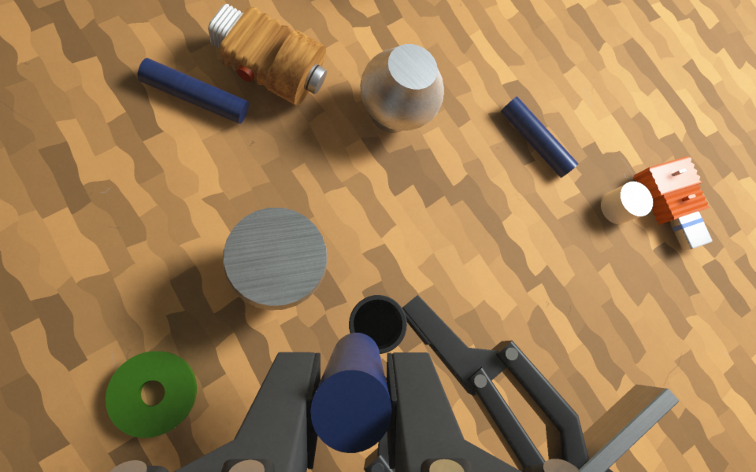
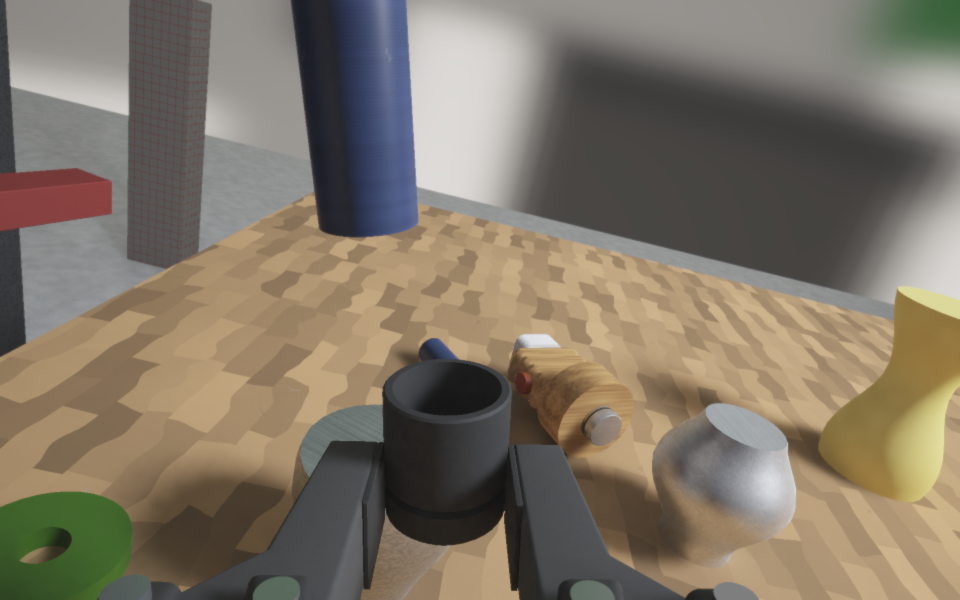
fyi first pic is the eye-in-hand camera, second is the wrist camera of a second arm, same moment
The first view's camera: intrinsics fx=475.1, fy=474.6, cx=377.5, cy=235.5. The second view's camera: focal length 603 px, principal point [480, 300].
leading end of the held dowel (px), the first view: [356, 356]
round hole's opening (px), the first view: [378, 324]
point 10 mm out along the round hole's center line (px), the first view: [379, 325]
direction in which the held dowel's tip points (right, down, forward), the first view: [-0.03, 0.09, 1.00]
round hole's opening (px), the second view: [447, 386]
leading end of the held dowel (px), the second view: [369, 222]
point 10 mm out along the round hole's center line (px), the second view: [448, 329]
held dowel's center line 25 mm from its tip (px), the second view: [351, 27]
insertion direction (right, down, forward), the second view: [-0.04, 0.93, 0.35]
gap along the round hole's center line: 0.027 m
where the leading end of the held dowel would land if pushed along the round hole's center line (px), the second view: [374, 390]
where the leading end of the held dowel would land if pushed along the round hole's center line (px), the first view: [356, 349]

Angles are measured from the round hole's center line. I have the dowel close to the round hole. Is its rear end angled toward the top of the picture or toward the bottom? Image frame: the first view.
Bottom

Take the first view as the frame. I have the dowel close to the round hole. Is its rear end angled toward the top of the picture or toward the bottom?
Bottom

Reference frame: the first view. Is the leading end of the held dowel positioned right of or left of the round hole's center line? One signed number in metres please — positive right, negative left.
-0.008

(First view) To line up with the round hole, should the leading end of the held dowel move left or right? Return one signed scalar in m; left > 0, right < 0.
-0.008

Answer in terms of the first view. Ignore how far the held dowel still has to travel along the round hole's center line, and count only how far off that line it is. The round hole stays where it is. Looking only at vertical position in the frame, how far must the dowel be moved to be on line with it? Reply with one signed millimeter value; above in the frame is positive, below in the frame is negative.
+9 mm

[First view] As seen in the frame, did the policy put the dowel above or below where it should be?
Below

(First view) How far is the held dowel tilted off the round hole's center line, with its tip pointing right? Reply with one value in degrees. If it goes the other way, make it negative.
0.9
